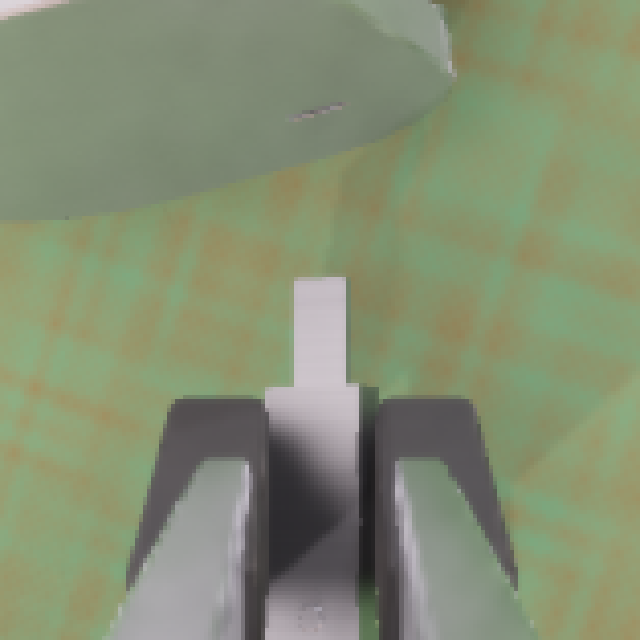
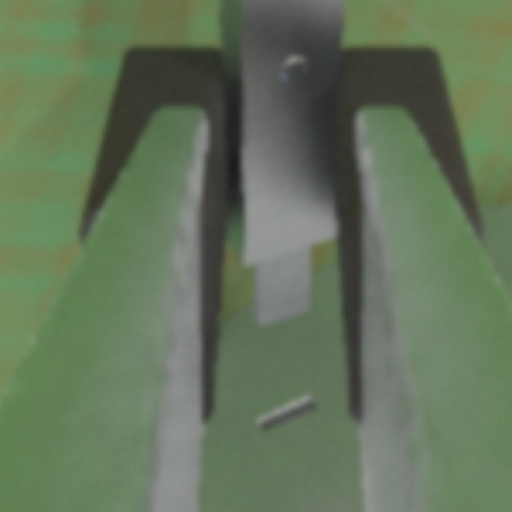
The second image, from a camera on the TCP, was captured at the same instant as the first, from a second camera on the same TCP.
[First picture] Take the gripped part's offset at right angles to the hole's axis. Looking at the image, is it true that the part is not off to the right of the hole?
Yes
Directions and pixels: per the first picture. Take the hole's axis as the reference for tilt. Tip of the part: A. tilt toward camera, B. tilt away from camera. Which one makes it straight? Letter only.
B
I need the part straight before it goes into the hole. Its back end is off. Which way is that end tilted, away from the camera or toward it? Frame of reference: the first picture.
Away from the camera.
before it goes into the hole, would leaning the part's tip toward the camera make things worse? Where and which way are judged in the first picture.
yes
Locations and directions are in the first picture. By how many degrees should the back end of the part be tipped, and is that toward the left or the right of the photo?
9°, toward the right.
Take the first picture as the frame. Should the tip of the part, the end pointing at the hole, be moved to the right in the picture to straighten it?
No
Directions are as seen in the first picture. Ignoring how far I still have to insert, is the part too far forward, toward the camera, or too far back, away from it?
It's too far forward.
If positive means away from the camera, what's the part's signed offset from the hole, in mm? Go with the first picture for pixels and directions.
-1.3 mm
